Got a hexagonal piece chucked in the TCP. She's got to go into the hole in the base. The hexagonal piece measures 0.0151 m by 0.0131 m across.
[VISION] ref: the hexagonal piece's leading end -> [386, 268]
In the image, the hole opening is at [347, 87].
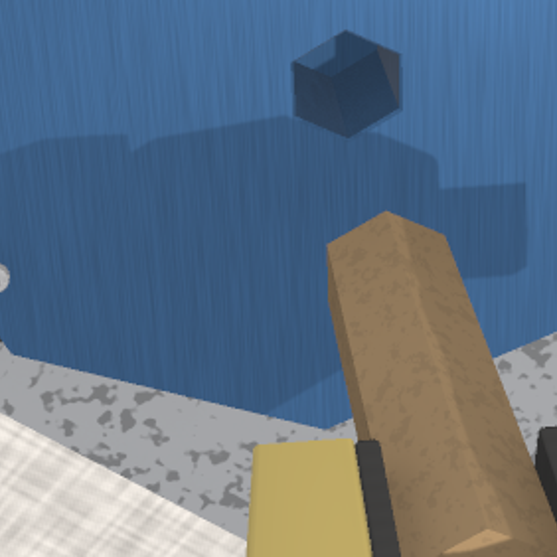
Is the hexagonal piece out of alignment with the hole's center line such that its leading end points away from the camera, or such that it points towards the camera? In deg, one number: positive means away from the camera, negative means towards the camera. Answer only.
-1

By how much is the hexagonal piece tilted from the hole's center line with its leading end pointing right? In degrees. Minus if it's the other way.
-1

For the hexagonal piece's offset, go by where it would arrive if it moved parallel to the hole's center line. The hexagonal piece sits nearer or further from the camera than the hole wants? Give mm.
Further, 10 mm.

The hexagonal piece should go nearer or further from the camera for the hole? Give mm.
Nearer, 10 mm.
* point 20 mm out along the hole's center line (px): [375, 178]
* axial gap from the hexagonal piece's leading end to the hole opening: 22 mm
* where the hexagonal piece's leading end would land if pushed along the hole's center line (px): [354, 156]
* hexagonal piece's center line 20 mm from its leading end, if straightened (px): [425, 408]
